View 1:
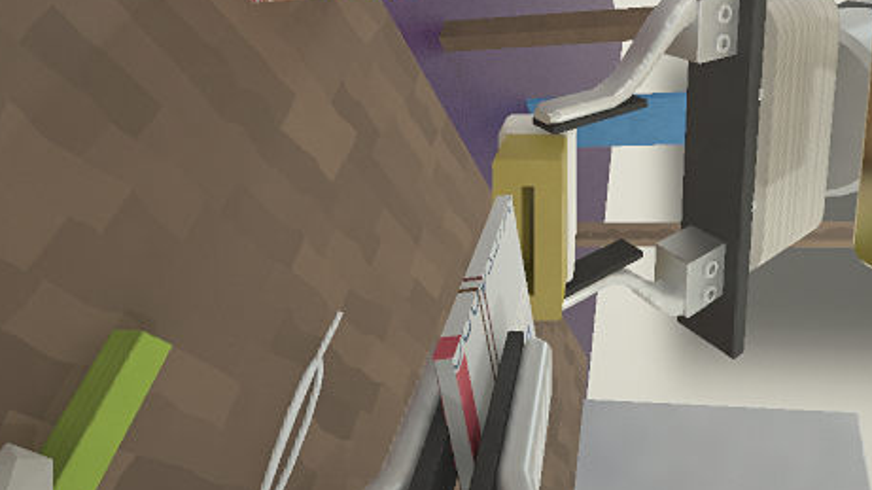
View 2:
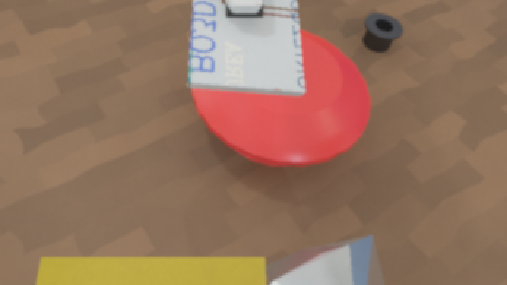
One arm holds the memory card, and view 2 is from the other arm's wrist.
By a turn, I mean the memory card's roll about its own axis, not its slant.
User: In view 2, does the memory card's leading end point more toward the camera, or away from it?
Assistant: Toward
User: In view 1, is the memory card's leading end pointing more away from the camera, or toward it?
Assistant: Away
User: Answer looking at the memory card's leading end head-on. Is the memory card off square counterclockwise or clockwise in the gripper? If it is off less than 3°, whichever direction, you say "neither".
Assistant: Clockwise
